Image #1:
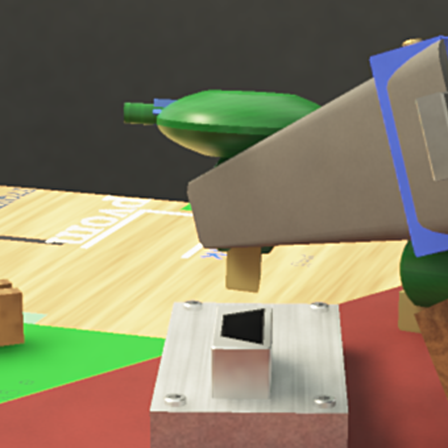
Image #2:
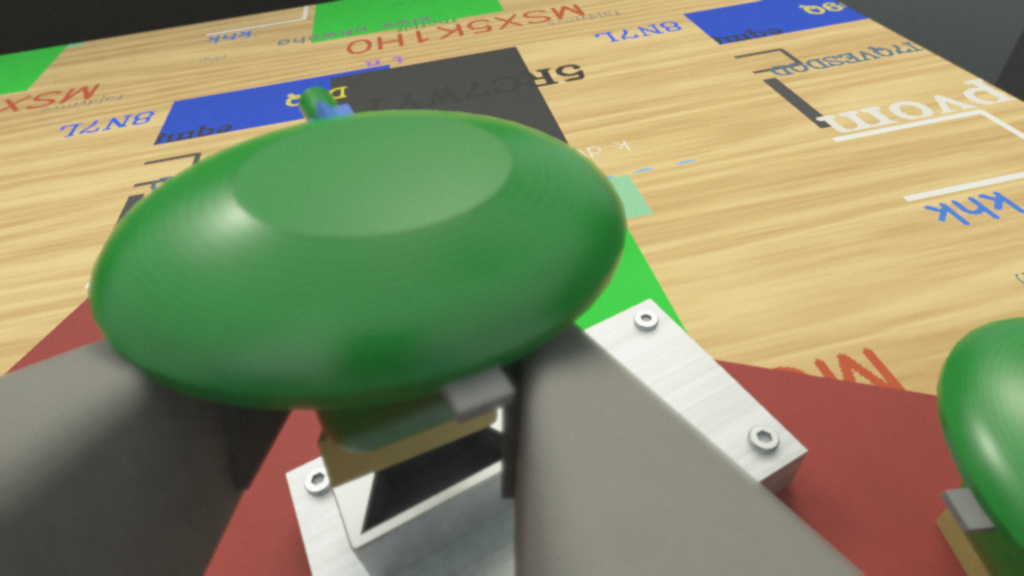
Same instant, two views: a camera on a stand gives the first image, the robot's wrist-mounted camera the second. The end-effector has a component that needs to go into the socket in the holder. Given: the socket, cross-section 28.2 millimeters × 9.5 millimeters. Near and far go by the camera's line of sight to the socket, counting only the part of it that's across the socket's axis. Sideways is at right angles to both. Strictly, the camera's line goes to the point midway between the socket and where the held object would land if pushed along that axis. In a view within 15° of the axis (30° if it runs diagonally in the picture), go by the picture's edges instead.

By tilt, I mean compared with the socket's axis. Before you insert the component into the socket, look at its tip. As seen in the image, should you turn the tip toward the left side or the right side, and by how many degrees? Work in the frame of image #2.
The right side, 8 degrees
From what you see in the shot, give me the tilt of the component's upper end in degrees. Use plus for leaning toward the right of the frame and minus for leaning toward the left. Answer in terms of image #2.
8°
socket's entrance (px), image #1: (243, 325)
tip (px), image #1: (243, 285)
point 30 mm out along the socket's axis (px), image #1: (243, 206)
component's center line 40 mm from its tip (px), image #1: (250, 118)
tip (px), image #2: (409, 434)
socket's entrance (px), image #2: (436, 463)
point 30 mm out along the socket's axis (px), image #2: (394, 347)
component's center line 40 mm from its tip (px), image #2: (385, 217)
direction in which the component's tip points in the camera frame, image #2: [-0.06, 0.74, 0.67]
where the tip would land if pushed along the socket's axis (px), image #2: (423, 469)
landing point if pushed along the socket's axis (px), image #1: (243, 328)
